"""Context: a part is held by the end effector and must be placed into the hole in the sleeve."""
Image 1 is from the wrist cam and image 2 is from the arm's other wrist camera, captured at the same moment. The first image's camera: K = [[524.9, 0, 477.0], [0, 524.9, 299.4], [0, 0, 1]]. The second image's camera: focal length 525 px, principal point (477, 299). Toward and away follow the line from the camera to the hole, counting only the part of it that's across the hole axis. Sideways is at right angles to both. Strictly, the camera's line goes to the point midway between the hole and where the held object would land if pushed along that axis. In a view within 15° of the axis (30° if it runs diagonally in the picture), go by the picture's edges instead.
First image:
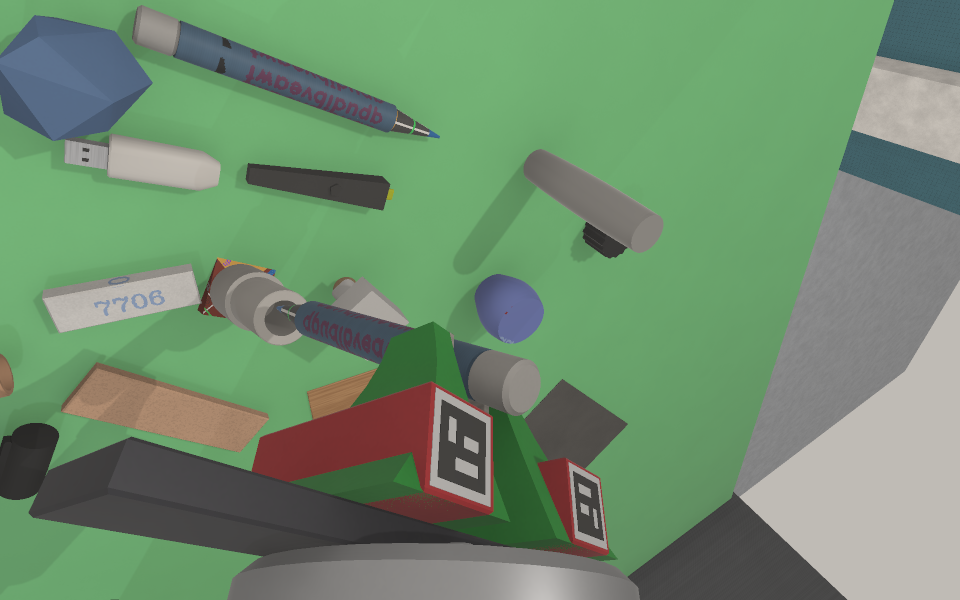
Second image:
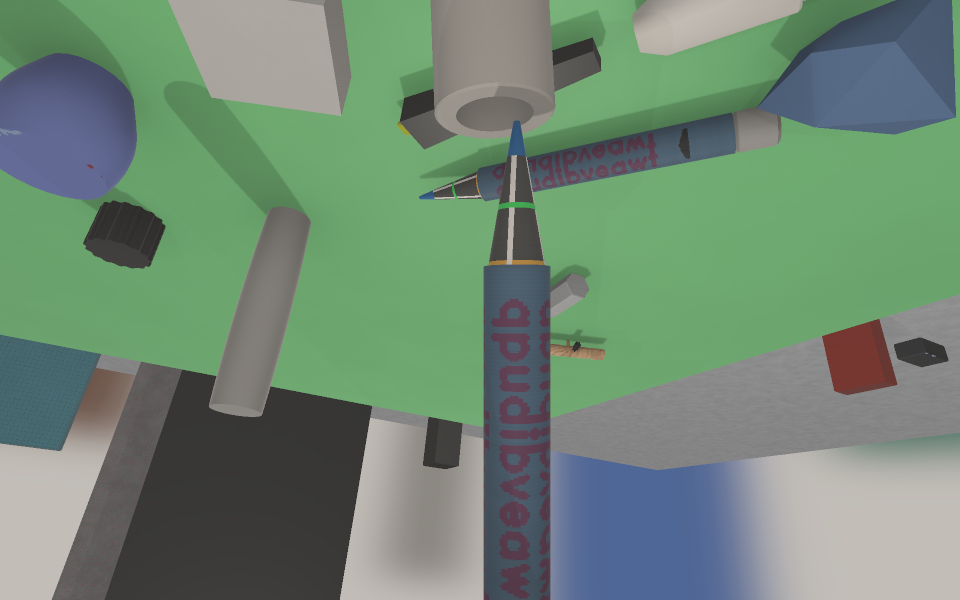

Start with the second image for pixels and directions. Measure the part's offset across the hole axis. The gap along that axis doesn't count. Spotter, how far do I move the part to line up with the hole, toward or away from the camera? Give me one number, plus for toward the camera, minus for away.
+3 mm
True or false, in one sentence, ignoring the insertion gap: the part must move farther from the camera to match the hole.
False, it must not move farther from the camera.
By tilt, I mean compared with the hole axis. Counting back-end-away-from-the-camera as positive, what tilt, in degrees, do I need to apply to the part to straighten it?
-5 degrees
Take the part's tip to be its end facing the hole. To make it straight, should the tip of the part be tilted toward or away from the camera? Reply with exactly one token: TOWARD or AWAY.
AWAY
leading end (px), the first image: (278, 307)
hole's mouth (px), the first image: (283, 318)
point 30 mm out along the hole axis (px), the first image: (315, 338)
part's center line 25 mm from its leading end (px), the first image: (310, 318)
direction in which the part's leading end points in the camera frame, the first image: [-0.70, -0.13, 0.70]
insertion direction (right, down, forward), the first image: [-0.63, -0.19, 0.75]
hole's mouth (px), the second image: (494, 115)
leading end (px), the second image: (516, 121)
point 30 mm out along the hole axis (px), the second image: (502, 283)
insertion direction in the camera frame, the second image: [-0.04, -0.99, 0.10]
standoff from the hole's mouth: 0 mm
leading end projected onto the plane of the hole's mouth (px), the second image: (516, 120)
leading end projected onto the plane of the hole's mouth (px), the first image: (277, 307)
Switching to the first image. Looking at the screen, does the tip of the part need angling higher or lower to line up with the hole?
Higher
